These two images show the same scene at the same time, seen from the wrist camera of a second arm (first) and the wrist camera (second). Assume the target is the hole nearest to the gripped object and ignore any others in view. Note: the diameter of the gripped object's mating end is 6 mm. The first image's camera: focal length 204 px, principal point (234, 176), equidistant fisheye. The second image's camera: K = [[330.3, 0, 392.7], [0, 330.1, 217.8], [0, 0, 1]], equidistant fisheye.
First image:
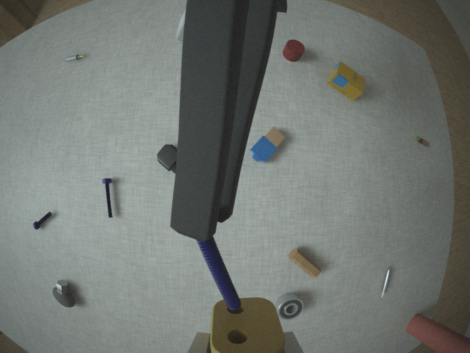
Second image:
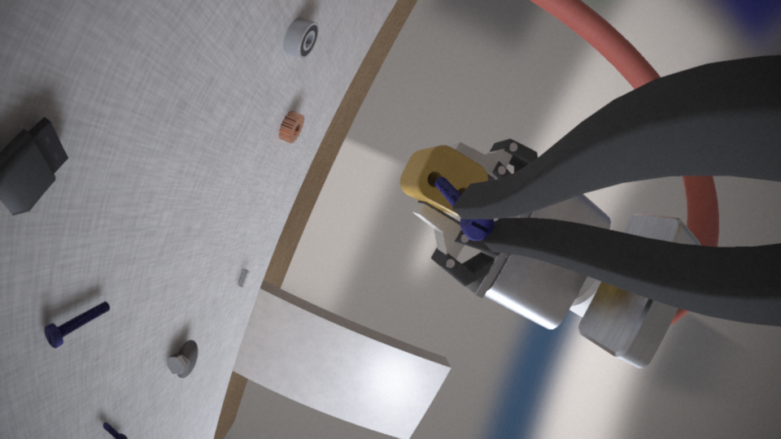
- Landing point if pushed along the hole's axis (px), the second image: (438, 182)
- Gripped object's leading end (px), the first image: (234, 305)
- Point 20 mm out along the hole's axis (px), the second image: (451, 180)
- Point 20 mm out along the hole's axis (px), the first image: (236, 272)
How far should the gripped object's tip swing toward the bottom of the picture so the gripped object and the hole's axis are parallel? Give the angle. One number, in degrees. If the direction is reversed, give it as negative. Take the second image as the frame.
18
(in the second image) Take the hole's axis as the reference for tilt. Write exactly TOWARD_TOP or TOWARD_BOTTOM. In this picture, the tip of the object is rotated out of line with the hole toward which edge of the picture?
TOWARD_TOP
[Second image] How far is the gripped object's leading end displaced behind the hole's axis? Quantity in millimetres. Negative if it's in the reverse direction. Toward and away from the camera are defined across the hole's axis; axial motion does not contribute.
2
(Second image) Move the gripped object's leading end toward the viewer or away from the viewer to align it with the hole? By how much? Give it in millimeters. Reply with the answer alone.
Toward, 2 mm
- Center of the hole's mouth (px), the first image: (235, 308)
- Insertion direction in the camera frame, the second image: [-0.22, -0.13, 0.97]
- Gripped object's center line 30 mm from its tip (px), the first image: (210, 251)
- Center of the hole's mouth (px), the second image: (435, 179)
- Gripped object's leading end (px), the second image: (441, 182)
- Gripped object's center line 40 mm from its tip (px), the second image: (474, 220)
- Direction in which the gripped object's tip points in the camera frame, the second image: [-0.17, -0.43, 0.89]
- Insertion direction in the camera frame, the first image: [-0.01, 0.99, 0.13]
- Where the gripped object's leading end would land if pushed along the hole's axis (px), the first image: (234, 311)
